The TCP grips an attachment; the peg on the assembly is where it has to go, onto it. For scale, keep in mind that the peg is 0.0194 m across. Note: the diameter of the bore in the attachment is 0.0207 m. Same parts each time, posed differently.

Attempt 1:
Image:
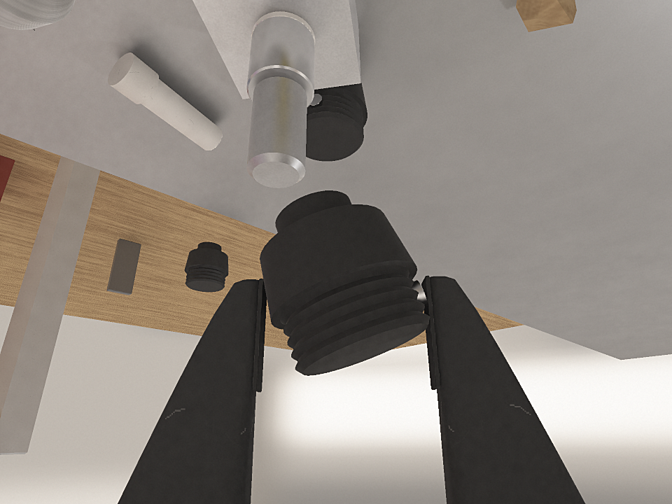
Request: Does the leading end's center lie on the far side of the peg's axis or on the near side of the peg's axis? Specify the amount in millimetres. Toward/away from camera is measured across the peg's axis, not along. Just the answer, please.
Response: 8 mm to the near side

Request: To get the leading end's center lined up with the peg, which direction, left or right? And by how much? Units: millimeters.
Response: 12 mm left
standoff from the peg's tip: 18 mm

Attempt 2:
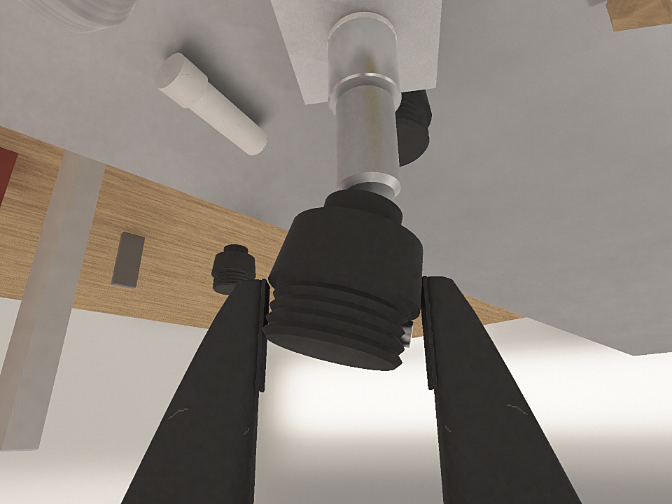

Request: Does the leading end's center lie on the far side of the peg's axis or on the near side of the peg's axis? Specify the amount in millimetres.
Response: 0 mm

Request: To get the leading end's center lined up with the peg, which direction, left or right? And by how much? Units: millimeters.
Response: 2 mm right
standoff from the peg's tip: 5 mm

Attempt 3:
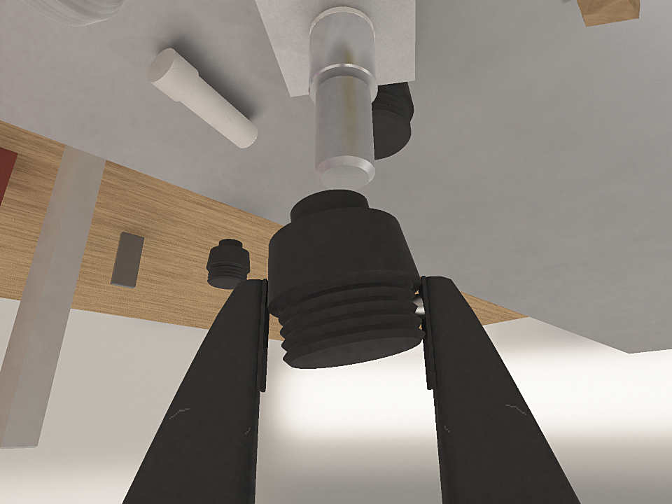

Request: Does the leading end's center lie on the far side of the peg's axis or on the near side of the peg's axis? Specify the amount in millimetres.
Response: 4 mm to the near side

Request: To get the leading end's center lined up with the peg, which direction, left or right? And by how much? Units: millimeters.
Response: 5 mm right
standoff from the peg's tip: 13 mm

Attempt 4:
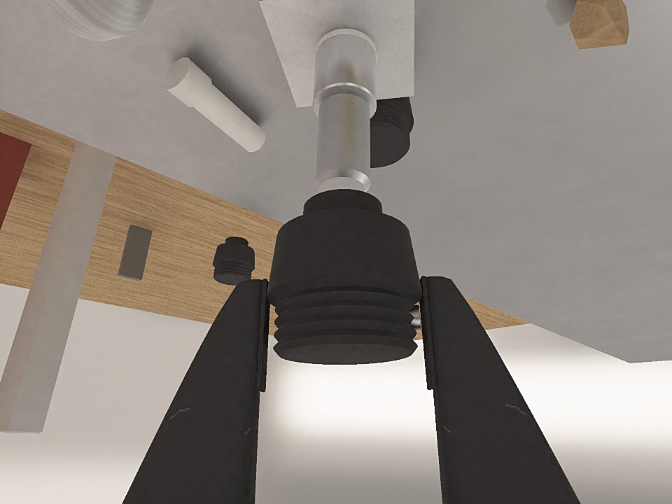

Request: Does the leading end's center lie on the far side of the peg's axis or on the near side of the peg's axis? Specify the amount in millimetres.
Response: 15 mm to the near side

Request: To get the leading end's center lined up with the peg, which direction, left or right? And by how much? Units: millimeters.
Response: 0 mm
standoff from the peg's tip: 16 mm

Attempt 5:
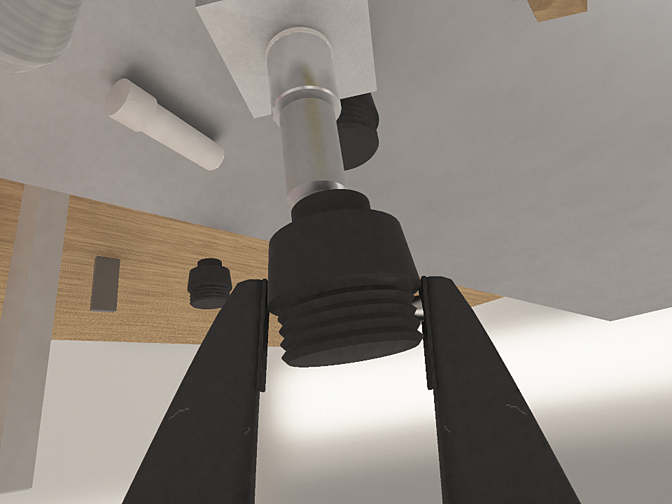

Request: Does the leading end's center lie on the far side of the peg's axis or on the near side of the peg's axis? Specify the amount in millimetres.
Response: 6 mm to the near side

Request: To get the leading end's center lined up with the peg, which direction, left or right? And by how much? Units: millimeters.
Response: 3 mm left
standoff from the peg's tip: 6 mm

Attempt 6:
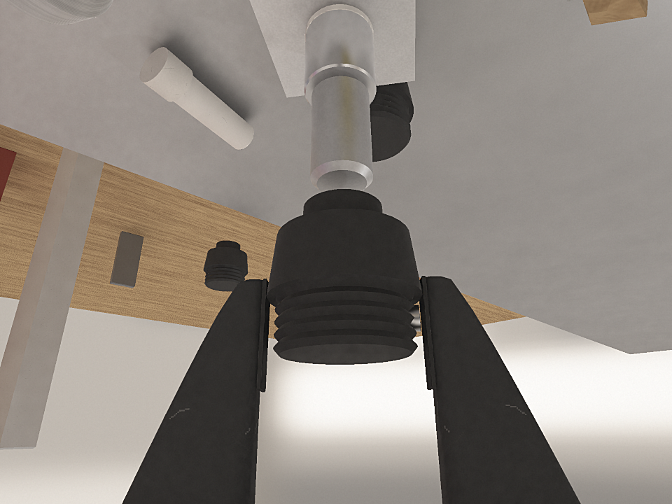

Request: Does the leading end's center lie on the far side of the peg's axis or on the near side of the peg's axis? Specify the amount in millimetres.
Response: 0 mm

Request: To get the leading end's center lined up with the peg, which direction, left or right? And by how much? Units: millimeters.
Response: 0 mm
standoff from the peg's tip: 8 mm

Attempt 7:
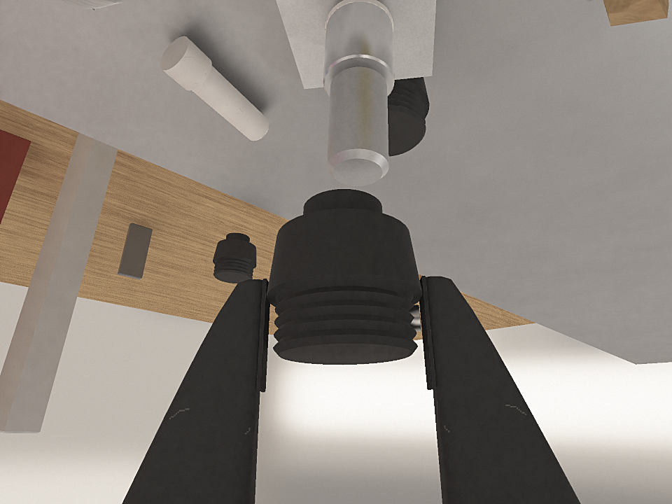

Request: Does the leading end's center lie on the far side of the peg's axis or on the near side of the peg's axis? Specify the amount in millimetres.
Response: 0 mm

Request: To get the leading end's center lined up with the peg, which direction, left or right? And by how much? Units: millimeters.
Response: 4 mm right
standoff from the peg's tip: 13 mm

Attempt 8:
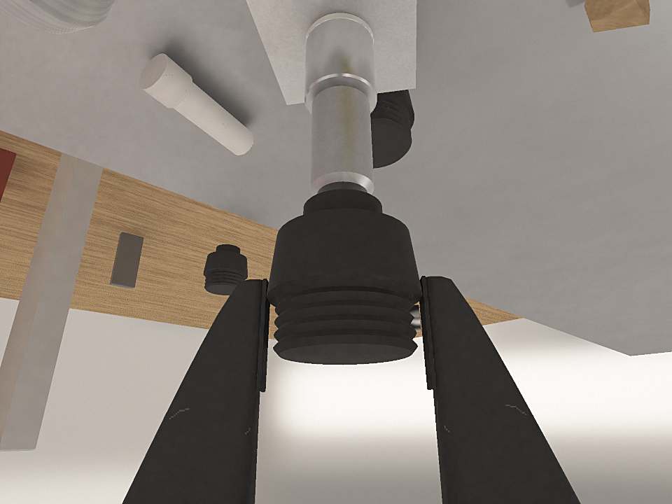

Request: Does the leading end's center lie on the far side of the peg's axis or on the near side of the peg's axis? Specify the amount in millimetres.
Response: 0 mm

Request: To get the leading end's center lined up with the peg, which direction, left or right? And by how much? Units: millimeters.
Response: 0 mm
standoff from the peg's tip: 5 mm
